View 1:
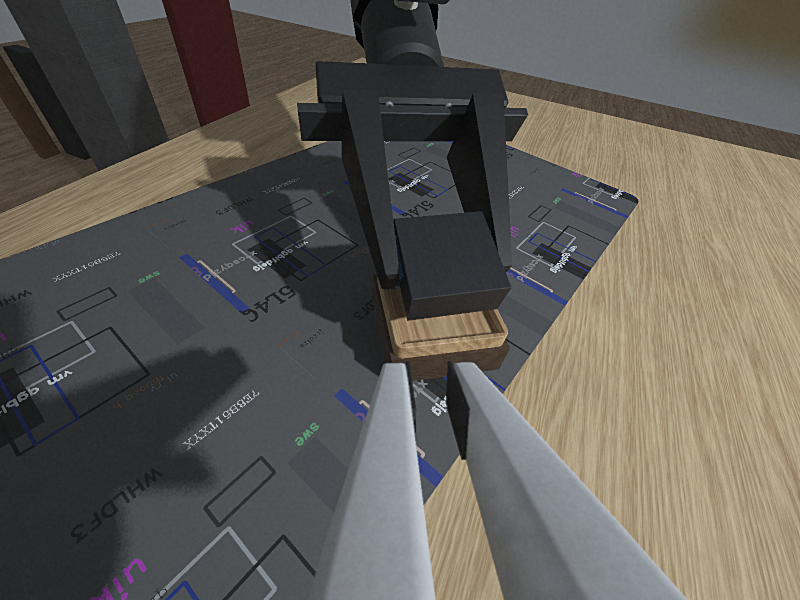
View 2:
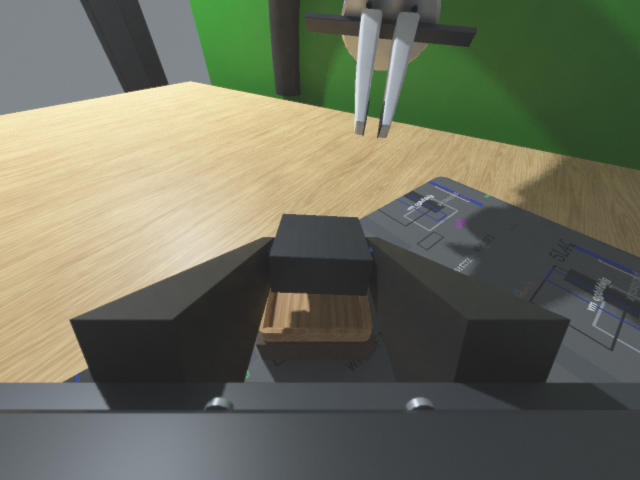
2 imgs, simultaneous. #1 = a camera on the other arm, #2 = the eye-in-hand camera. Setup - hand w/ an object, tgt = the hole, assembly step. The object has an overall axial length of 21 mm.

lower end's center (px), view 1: [441, 276]
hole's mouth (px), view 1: [439, 298]
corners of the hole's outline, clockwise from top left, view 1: [385, 269], [468, 264], [500, 329], [403, 340]
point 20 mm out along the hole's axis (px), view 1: [446, 271]
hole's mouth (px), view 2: [316, 285]
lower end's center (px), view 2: [318, 266]
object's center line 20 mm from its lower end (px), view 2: [321, 235]
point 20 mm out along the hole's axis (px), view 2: [315, 264]
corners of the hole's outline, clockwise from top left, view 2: [278, 254], [354, 254], [364, 325], [266, 325]
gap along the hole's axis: 17 mm
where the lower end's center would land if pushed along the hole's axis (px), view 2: [319, 284]
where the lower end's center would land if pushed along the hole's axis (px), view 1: [436, 298]

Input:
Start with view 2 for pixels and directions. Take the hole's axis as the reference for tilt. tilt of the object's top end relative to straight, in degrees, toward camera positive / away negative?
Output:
-13°

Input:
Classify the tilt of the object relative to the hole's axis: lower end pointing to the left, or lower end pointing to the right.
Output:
left

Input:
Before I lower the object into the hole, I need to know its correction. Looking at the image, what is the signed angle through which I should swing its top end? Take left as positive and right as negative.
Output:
3°

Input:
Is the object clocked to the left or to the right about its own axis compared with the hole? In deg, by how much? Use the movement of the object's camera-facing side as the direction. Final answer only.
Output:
0°

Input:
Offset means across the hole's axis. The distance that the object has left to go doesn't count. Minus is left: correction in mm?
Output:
-2 mm

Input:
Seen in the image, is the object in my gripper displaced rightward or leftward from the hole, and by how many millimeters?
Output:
Rightward, 2 mm

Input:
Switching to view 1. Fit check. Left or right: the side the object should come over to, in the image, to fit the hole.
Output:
Right
